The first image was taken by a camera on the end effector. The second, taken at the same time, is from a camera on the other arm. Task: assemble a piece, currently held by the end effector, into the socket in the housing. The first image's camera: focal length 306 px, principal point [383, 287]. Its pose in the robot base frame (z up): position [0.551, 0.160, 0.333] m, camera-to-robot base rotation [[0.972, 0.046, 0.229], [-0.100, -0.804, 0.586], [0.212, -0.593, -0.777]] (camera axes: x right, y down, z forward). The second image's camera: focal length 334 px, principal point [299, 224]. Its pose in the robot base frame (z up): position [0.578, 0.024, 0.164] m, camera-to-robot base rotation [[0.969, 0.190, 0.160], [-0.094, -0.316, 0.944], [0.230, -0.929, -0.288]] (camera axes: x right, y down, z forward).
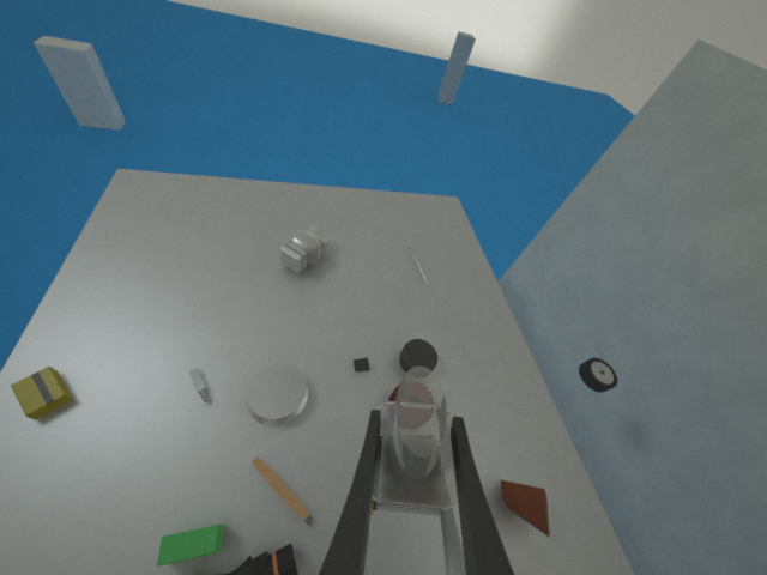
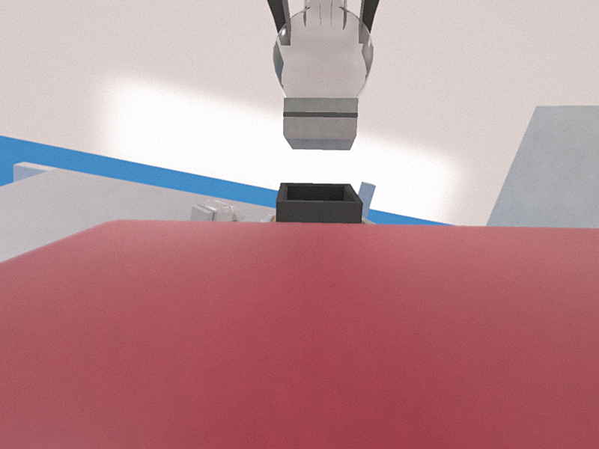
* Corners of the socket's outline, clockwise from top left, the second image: [287, 183], [344, 184], [353, 200], [284, 199]

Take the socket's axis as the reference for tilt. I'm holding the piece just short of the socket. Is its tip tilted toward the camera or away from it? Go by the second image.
Toward the camera.

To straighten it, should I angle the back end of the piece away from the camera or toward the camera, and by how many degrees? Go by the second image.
Toward the camera, 16 degrees

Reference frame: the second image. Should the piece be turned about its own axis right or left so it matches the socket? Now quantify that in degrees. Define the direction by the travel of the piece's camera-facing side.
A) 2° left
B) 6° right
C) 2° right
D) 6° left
B
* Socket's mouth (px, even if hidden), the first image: [404, 470]
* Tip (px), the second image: [320, 145]
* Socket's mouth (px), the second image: [317, 191]
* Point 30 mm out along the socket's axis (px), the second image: [319, 125]
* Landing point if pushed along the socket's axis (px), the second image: [318, 194]

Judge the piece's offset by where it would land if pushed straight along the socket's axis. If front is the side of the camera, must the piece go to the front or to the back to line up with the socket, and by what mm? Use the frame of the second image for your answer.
To the back, 5.5 mm.

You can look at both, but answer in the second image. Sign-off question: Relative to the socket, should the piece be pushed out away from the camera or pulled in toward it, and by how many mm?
Out away from the camera, 5.5 mm
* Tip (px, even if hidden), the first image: [408, 479]
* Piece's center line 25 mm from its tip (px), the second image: [322, 86]
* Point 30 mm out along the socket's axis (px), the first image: [408, 466]

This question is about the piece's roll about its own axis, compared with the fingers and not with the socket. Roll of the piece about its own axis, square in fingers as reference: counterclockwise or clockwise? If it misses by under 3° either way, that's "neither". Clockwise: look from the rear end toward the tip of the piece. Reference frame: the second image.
neither
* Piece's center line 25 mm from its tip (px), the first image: [411, 459]
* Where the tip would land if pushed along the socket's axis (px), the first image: [405, 481]
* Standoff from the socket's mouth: 22.2 mm
